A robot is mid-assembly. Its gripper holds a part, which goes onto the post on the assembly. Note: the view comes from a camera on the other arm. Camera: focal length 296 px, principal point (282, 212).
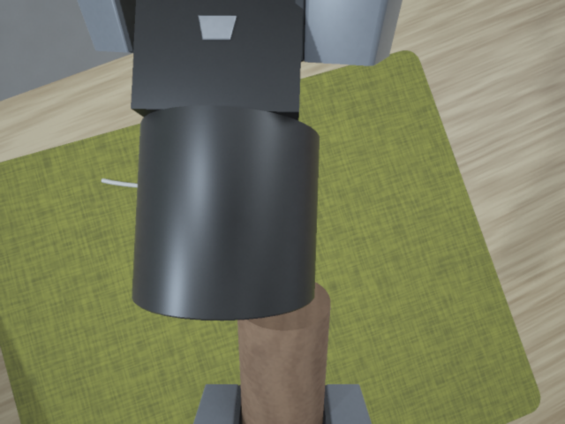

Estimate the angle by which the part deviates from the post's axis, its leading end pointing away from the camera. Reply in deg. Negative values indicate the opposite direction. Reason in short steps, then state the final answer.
If it were straight, the part would be seen about 57° from end-on
It's seen about 76° from end-on
Its tail end leans 76 - 57 = 19° further from the camera, so its leading end points nearer to the camera
Answer: -19
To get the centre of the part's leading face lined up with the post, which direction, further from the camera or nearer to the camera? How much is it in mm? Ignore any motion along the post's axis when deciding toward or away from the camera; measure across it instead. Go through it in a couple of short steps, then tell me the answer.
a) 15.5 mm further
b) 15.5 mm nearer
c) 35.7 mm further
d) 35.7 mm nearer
Leading end at (228, 292), post at (283, 298)
Gap along the axis ≈ 12.3 mm
Pushed straight on, it lands at (231, 355)
Its miss has a component of 54.1 px nearer to the camera
Scale that way ≈ 3.48 px/mm
Offset = 54.1 / 3.48 = 15.5 mm
Answer: a
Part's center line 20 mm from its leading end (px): (233, 162)
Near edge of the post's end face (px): (288, 330)
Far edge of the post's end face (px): (280, 274)
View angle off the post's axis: 55 degrees
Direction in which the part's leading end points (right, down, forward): [-0.04, 1.00, -0.03]
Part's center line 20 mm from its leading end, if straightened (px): (220, 161)
